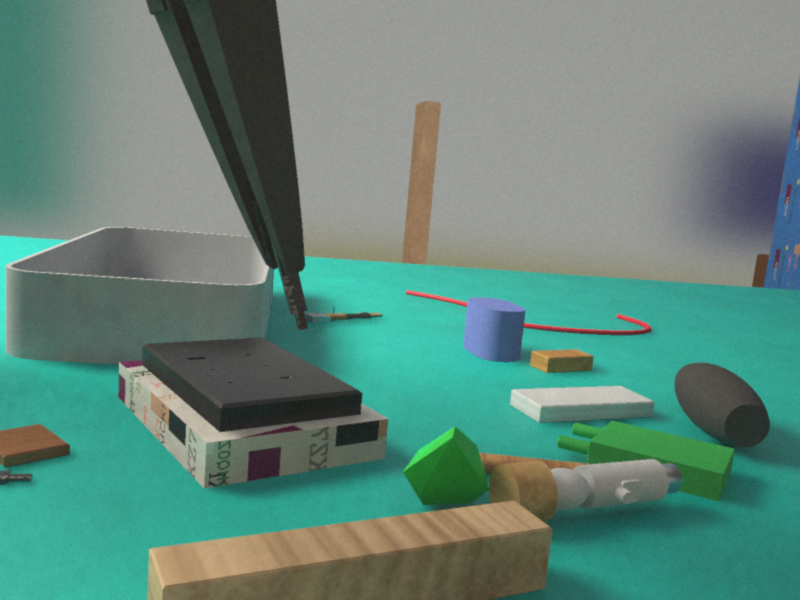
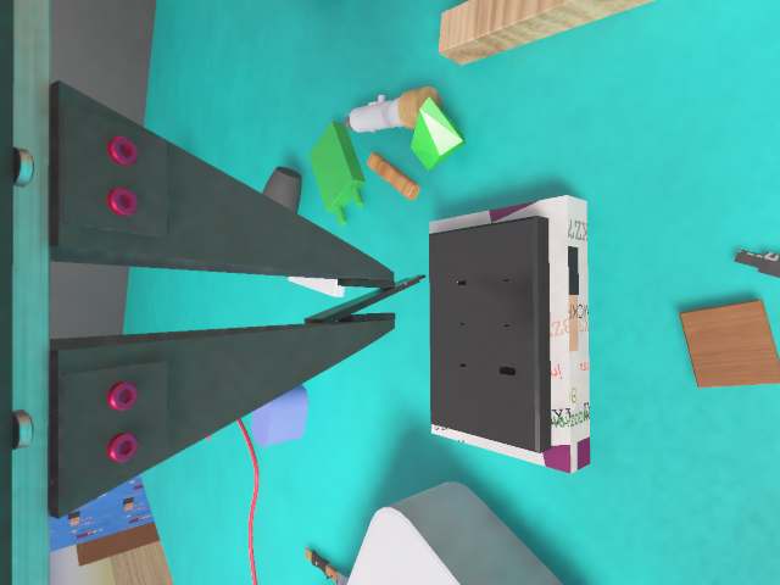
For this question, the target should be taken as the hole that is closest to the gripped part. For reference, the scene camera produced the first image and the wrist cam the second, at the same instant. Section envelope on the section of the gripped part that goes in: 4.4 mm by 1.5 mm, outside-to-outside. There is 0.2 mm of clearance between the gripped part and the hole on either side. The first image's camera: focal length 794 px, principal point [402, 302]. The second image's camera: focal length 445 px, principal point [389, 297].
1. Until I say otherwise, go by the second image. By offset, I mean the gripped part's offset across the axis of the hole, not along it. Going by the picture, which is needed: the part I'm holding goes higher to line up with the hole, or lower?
lower
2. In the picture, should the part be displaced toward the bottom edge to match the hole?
Yes
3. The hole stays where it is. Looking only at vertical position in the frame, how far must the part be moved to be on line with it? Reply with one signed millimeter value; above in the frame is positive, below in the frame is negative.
-2.2 mm
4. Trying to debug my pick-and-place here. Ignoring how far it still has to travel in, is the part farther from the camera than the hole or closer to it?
Farther
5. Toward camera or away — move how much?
5.6 mm toward the camera.
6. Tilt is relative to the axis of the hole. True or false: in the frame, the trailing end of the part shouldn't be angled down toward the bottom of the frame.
True
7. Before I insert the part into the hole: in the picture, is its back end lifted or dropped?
Dropped
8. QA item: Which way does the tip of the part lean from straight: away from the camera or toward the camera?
The tip leans 13° away from the camera.
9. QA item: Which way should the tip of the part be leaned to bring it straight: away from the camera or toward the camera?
The tip should be leaned 13° toward the camera.
